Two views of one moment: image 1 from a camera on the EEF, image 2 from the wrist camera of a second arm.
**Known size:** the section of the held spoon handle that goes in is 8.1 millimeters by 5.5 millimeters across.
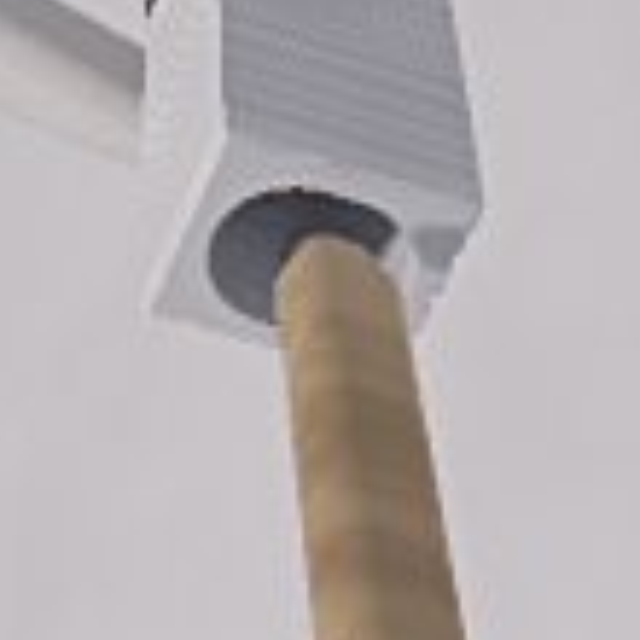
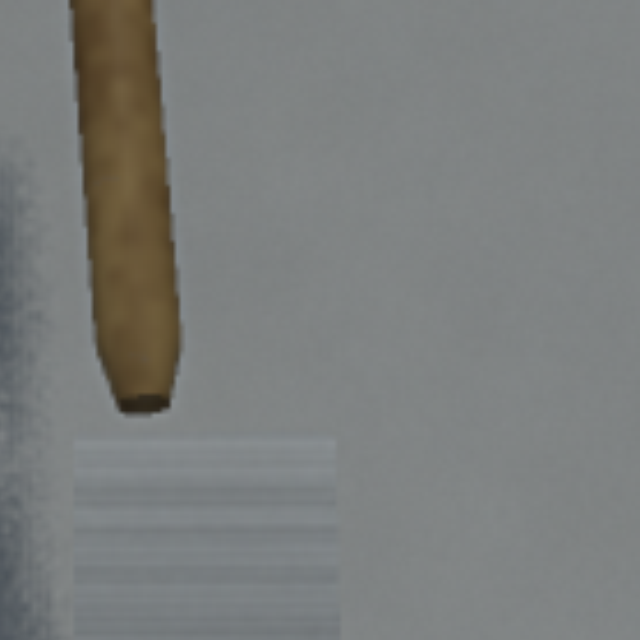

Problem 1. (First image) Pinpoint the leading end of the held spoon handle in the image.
(333, 261)
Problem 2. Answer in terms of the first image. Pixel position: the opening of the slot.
(311, 264)
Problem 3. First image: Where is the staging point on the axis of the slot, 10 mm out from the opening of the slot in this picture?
(318, 361)
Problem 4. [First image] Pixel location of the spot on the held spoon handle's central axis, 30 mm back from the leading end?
(378, 565)
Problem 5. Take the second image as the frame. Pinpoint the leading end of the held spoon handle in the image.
(143, 405)
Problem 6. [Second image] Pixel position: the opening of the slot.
(198, 467)
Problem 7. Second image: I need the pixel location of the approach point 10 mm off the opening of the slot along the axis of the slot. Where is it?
(196, 314)
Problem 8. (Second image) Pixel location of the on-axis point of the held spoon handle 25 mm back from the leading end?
(114, 40)
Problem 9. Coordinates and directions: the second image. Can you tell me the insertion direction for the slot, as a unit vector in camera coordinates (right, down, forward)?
[-0.01, 0.97, -0.24]
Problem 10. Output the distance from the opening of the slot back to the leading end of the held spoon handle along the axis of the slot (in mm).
4.0 mm
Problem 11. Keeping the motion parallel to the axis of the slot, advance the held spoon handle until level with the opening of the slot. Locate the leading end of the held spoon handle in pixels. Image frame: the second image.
(143, 467)
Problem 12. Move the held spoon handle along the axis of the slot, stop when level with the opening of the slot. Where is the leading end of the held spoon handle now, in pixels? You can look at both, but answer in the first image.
(330, 223)
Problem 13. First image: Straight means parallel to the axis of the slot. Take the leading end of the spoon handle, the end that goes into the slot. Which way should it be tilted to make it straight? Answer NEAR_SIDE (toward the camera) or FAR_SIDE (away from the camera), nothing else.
NEAR_SIDE
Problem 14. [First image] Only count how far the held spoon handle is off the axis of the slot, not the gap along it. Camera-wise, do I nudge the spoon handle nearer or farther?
farther
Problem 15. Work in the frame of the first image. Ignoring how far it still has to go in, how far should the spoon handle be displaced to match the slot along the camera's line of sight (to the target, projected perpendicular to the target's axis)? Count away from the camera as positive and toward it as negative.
+3.1 mm
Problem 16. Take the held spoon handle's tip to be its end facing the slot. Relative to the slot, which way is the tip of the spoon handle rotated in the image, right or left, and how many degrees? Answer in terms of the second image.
Right, 4 degrees
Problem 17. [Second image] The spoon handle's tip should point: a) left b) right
a
